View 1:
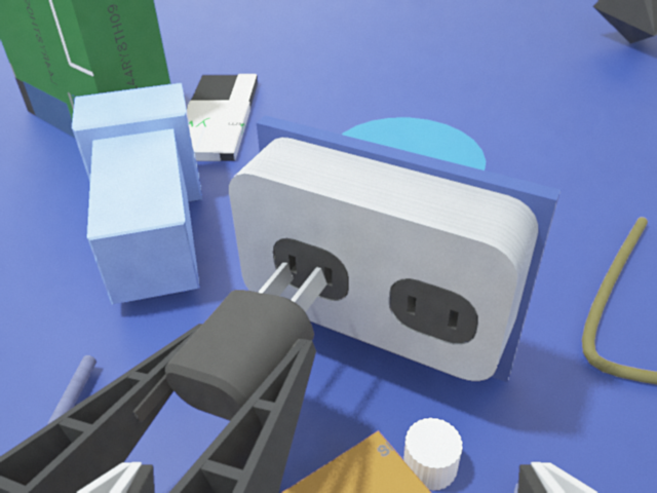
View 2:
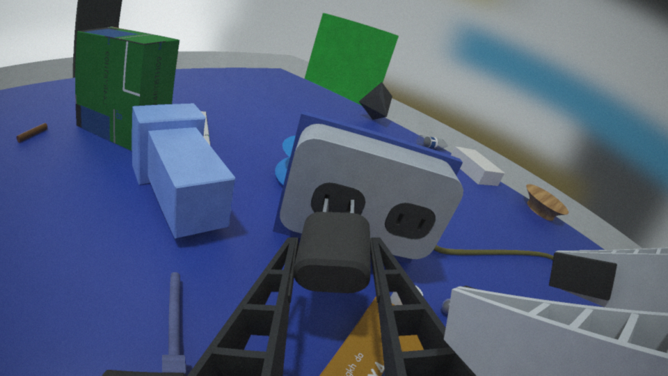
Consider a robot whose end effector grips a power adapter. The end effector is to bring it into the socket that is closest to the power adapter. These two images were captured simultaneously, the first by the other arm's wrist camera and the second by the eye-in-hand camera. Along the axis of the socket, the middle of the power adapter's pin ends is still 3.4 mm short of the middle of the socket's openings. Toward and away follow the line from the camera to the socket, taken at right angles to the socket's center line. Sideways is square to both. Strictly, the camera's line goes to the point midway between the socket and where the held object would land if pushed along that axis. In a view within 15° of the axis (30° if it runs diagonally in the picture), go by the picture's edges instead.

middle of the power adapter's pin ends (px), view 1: (305, 272)
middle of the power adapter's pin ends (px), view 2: (339, 204)
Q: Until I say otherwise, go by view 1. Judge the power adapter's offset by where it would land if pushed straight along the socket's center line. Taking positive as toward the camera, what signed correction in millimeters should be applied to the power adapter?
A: -2.0 mm
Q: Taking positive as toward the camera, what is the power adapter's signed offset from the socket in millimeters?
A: +2.0 mm
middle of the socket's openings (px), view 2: (338, 203)
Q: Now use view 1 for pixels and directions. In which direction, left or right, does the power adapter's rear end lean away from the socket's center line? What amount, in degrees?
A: 0°
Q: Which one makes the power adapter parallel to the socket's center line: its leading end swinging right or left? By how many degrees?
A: 0°
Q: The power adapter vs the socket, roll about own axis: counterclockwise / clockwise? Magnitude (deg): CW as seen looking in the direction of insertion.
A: counterclockwise, 16°
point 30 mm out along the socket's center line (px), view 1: (258, 336)
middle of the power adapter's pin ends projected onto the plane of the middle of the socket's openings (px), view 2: (339, 200)
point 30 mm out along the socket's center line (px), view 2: (336, 240)
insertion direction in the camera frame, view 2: [0.03, -0.50, 0.87]
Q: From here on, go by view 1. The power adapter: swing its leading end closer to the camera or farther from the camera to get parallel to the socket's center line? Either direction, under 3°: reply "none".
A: farther
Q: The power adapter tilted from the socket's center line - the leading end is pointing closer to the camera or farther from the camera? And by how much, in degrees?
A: closer, 4°
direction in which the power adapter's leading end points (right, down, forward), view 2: [0.08, -0.53, 0.84]
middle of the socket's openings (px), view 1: (310, 270)
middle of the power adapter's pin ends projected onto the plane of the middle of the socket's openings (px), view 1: (310, 265)
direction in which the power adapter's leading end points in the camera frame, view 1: [0.49, -0.62, 0.61]
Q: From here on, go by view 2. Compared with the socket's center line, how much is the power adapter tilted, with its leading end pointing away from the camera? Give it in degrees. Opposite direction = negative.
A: -2
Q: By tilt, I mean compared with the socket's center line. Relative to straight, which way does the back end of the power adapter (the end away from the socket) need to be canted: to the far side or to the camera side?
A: Camera side
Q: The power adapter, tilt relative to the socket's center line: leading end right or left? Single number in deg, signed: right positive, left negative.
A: 3
